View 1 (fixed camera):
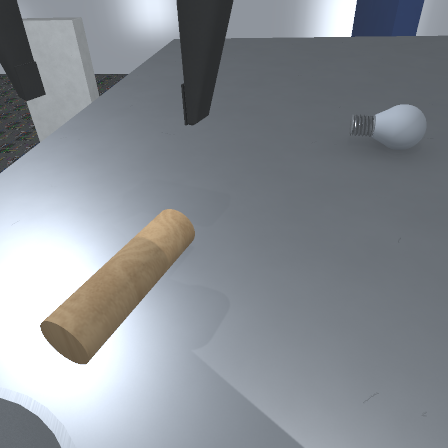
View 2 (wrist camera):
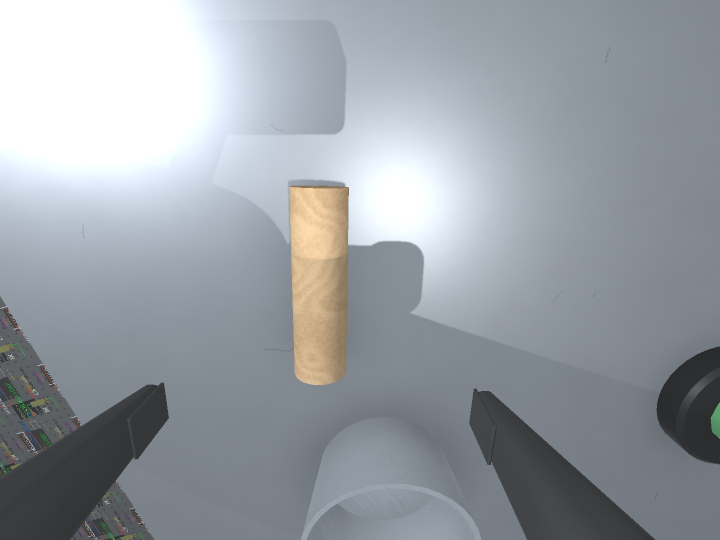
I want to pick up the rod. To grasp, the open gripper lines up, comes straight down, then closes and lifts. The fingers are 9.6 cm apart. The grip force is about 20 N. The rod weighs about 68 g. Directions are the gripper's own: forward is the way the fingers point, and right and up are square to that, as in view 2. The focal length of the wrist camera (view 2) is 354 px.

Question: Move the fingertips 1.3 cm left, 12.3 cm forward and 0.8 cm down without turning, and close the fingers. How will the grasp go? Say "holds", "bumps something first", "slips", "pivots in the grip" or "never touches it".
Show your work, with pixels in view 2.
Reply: Open fingertips: (246, 293) and (392, 296)
Their height above the table: 1.1 cm
Way in: clear.
The fingers overlap it by 2.4 cm from their tips.
Width at the pads: 3.4 cm
Once gripped, the pads press on it head-on.
Weight: about 68 g
Center of mass: (320, 285), 0.9 cm horizontally from the middle of where it's gripped
The pads can hold that.
Answer: holds
